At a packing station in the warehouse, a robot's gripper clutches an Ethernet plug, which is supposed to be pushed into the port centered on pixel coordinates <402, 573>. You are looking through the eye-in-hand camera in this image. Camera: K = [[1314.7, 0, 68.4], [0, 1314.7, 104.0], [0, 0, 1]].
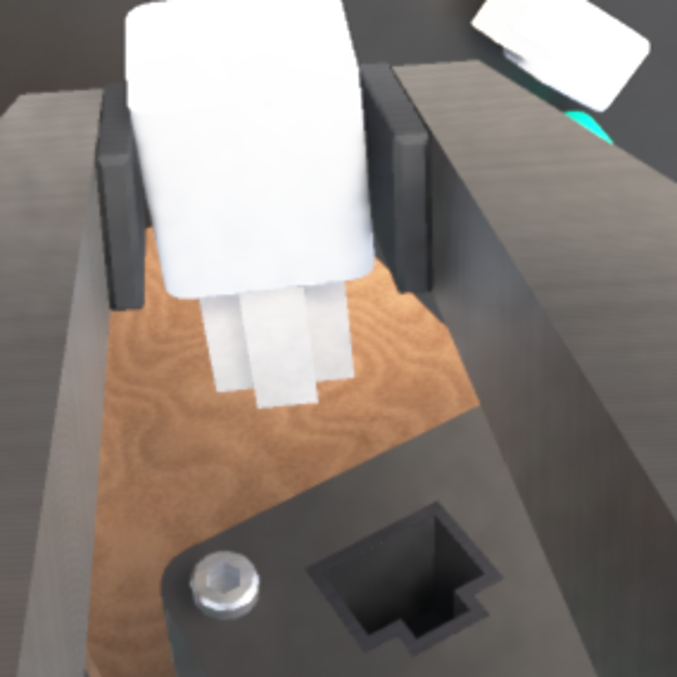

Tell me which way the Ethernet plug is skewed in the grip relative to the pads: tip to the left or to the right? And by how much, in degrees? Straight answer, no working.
right, 4.6°

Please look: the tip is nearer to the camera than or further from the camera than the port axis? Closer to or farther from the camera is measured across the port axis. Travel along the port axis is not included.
further

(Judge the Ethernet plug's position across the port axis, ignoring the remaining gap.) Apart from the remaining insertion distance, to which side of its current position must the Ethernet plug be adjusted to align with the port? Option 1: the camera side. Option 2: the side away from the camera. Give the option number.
1

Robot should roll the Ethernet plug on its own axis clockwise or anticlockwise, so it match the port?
anticlockwise

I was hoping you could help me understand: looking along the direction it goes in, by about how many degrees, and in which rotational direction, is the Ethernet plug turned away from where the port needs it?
25.8° clockwise

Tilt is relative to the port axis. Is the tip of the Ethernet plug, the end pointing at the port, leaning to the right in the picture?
Yes

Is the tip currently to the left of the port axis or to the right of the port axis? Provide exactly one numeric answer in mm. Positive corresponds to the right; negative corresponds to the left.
-9.7

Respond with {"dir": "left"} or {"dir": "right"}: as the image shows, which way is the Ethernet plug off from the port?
{"dir": "left"}
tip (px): (281, 357)
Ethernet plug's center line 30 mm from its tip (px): (241, 82)
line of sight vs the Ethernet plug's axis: 41.9°
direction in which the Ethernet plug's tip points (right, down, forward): [0.19, 0.79, 0.58]
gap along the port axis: 19.1 mm
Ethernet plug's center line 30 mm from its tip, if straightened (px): (259, 77)
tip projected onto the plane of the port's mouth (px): (292, 495)
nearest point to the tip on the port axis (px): (402, 432)
